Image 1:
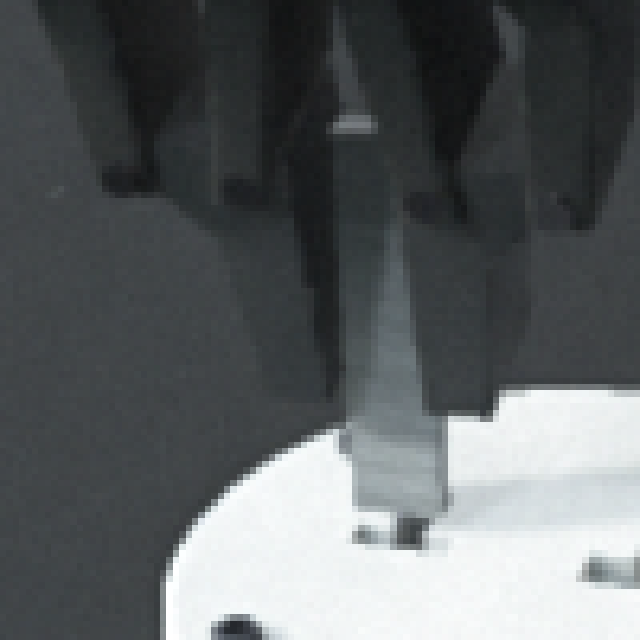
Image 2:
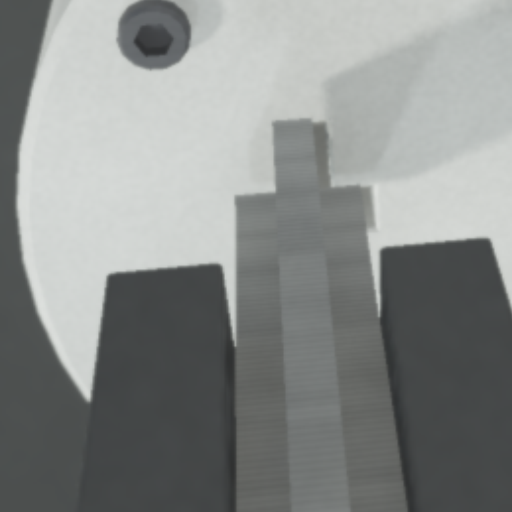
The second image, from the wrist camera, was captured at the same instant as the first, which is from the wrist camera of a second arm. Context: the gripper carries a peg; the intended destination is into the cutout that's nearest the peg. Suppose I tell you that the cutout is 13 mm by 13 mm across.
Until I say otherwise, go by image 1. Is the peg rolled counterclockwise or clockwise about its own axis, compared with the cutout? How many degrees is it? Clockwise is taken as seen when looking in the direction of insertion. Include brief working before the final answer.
Across its tip, its midline runs from (366, 487) to (454, 497)
Matched to the cutout, that would run from (366, 487) to (454, 497)
So it's rolled about 0°
Answer: 0°

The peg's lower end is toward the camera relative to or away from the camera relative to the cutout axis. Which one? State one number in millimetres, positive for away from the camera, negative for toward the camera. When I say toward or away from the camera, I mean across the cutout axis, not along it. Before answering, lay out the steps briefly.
Image 1: tip at (410, 492), cutout at (412, 523)
Image 2: tip at (296, 173), cutout at (307, 181)
Let g be the gap along the axis, d the offset away from image 1's camera, and s the offset to the right in image 1
s ≈ -0.1 mm
In image 1 it looks 4.1 mm out along the axis: 0.86 g + 0.51 d = 4.1
In image 2 it looks -0.9 mm out along the axis: 0.55 g - 0.8 d - 0.24 s = -0.9
Solving: g = 2.9 mm, d = 3.1 mm
Answer: +3.1
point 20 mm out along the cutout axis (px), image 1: (406, 388)
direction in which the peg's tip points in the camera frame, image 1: [0.07, 0.87, 0.49]
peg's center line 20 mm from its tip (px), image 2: (306, 304)
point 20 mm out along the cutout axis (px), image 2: (320, 309)
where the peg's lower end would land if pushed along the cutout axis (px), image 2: (295, 157)
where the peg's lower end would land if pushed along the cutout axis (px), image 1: (410, 511)
